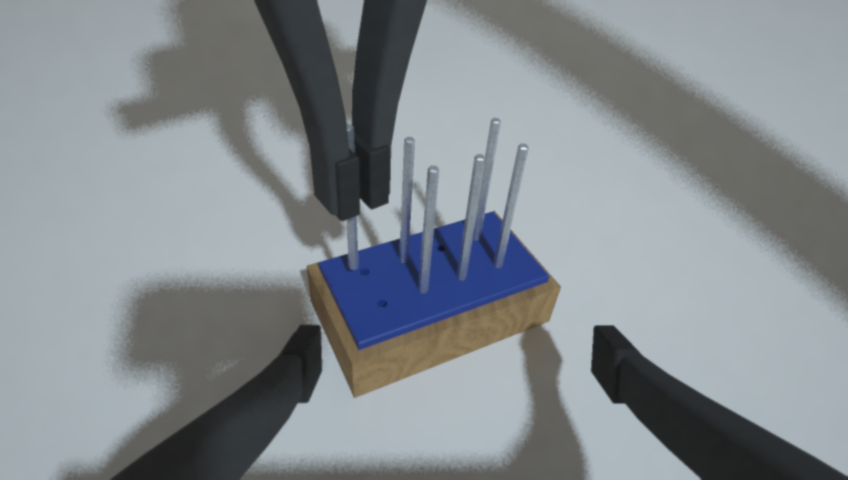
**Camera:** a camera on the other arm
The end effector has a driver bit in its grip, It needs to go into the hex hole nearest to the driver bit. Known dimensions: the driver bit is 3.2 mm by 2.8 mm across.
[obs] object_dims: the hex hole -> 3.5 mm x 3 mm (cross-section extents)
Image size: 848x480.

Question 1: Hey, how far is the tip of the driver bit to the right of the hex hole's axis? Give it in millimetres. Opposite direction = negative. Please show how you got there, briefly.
Bottom at [353, 266], hex hole at [364, 271]
Gap along the axis ≈ 5.1 mm
Pushed straight in, it lands at [354, 277]
Its miss has a component of 10.6 px to the left
Scale that way ≈ 3.03 px/mm
Offset = 10.6 / 3.03 = 3.5 mm
So: -3.5
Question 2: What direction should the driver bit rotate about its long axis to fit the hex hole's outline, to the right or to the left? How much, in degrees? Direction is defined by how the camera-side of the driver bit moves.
Hard to tell from this view: somewhere between 8 degrees left and 25 degrees right. I'd look again from closer, or from another side.
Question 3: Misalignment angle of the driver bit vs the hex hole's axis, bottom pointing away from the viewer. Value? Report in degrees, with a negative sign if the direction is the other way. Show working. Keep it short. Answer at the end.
If it were straight, the driver bit would be seen about 44° from end-on
It's seen about 44° from end-on
Its tail end leans 44 - 44 = 0°
So: 0
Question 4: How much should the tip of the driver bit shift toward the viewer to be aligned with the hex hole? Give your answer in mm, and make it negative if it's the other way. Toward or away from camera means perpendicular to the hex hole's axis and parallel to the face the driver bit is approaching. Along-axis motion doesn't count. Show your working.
Bottom at [353, 266], hex hole at [364, 271]
Gap along the axis ≈ 5.1 mm
Pushed straight in, it lands at [354, 277]
Its miss has a component of 5.3 px toward the viewer
Scale that way ≈ 2.21 px/mm
Offset = 5.3 / 2.21 = 2.4 mm
So: -2.4
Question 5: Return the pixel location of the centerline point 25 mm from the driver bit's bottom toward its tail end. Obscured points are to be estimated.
[351, 208]
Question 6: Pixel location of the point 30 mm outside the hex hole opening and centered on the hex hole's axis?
[363, 202]
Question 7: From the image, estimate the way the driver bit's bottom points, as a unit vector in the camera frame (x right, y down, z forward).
[-0.06, 0.72, 0.69]
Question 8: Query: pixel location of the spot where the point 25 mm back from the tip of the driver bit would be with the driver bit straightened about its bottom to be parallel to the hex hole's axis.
[351, 207]
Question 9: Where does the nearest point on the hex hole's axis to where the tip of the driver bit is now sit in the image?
[364, 261]
